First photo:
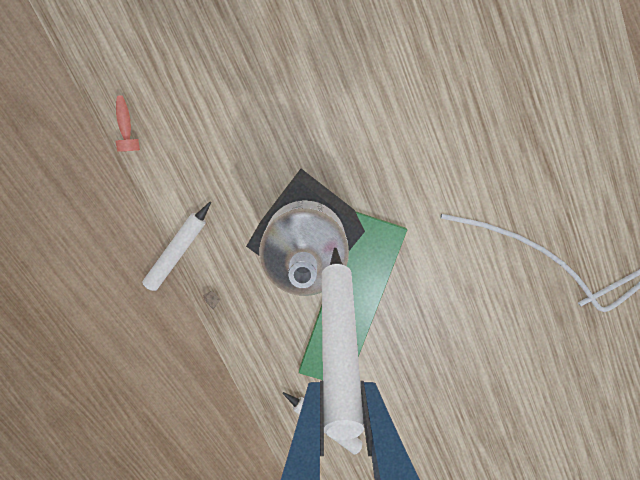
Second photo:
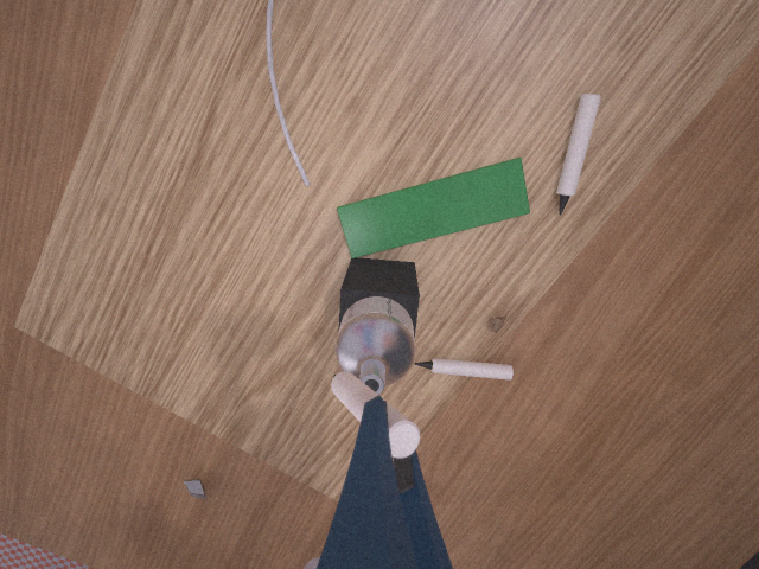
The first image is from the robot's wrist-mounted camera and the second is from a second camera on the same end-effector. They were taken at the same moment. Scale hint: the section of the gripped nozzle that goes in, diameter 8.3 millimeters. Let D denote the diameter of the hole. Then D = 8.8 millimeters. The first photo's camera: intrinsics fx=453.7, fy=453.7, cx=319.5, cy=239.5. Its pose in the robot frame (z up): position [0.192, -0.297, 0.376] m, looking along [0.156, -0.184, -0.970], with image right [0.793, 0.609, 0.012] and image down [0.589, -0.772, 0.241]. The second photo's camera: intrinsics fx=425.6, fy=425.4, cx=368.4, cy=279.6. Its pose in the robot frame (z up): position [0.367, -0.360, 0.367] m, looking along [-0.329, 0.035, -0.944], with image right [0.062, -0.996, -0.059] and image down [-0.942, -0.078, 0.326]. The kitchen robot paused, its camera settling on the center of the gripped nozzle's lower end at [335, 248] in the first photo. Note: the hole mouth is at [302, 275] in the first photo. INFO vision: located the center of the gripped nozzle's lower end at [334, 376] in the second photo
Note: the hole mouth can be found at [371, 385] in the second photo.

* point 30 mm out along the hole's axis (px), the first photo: [300, 296]
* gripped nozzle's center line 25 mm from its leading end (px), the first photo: [337, 286]
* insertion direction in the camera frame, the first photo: [-0.01, -0.24, 0.97]
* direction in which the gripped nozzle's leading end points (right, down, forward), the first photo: [-0.01, -0.68, 0.73]
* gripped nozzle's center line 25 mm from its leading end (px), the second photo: [348, 388]
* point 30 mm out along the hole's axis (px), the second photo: [368, 419]
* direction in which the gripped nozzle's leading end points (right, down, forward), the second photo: [-0.35, -0.04, 0.94]
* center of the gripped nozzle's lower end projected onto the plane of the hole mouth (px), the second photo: [335, 375]
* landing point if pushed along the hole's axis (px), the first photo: [335, 248]

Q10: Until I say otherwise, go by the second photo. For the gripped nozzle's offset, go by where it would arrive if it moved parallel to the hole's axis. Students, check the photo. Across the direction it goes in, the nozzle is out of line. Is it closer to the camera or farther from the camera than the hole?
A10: Closer

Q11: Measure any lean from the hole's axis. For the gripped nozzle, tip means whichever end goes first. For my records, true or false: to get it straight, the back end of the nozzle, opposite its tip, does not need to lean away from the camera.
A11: False

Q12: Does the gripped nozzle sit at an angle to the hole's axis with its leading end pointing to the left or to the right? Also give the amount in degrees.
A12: 20.7° left

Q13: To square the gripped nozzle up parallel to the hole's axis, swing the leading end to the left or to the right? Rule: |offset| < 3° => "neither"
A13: right

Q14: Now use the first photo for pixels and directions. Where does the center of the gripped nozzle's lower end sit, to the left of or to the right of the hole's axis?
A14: right

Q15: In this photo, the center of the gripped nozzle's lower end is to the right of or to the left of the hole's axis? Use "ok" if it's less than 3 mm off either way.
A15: right

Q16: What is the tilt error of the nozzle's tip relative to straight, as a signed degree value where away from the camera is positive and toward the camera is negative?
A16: -28.7°

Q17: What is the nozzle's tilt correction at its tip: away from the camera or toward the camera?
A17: The tip needs 28.7° away from the camera.
